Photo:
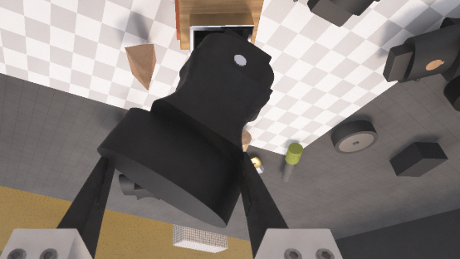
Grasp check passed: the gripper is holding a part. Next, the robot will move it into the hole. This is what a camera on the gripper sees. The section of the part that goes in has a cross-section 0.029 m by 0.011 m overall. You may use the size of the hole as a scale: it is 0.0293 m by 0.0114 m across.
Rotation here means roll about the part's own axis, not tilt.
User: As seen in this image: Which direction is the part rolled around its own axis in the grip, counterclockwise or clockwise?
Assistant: Clockwise
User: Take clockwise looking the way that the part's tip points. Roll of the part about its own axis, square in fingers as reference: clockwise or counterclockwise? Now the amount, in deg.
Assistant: Clockwise, 19.1°
